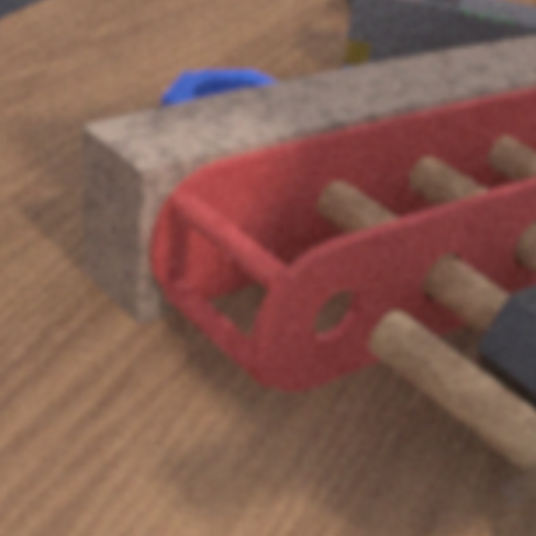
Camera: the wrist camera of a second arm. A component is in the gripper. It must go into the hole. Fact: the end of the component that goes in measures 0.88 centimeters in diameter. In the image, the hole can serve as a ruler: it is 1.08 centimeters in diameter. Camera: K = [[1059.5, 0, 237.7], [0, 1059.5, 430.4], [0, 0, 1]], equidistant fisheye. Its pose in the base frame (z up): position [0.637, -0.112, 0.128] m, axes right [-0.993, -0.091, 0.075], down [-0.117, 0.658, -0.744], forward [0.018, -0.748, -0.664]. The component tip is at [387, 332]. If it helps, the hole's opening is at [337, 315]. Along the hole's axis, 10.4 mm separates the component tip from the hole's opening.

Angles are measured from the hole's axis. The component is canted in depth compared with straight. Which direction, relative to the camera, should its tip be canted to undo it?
Away from the camera

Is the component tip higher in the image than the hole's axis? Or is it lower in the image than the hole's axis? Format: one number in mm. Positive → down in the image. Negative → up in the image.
-3.2

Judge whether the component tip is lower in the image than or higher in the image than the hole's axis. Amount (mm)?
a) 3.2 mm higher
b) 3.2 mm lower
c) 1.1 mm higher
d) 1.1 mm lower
a

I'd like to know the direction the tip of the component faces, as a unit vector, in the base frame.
[0.72, -0.69, 0.05]

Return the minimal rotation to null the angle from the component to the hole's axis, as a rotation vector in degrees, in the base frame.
[2, 2, -5]

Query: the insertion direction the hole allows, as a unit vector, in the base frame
[0.66, -0.76, 0.00]
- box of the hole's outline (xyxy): [314, 289, 359, 340]
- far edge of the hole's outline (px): [350, 325]
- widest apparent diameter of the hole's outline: 59 px
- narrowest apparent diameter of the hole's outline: 34 px
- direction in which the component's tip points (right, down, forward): [-0.65, -0.58, 0.50]
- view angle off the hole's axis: 54.7°
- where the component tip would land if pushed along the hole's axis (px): [349, 302]
